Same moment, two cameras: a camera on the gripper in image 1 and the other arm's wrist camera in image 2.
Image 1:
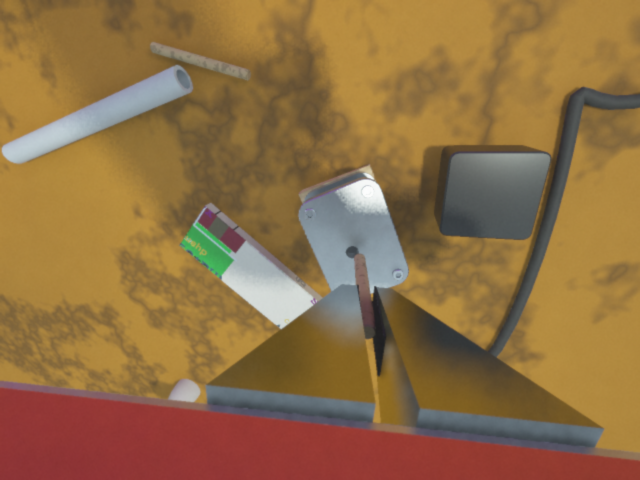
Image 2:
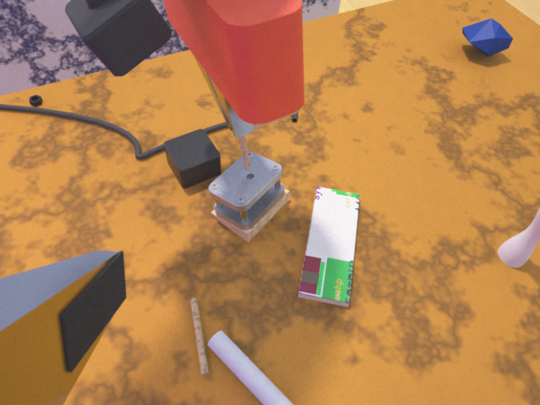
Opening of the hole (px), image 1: [352, 252]
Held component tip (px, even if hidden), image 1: [359, 258]
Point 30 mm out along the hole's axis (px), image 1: [356, 283]
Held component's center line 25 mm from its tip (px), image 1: [362, 285]
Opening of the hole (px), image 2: [250, 176]
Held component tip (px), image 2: [247, 167]
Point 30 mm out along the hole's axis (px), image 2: [244, 145]
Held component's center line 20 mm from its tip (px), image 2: [243, 147]
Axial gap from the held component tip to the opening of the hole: 0.65 cm
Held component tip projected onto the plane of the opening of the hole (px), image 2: [248, 174]
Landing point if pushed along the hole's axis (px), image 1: [358, 252]

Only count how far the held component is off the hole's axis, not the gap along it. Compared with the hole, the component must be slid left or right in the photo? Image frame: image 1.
Left

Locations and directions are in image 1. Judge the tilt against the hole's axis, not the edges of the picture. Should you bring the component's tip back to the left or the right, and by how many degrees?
The left, 2.0°

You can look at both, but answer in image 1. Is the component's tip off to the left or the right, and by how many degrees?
The right, 2.0°

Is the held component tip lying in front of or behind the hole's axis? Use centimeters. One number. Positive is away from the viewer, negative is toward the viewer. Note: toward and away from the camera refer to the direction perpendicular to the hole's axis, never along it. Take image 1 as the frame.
0.07

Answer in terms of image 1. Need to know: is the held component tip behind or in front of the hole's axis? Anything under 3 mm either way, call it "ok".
ok

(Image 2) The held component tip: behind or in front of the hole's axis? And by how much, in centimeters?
0.26 cm behind

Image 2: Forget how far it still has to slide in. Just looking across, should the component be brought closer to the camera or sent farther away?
closer
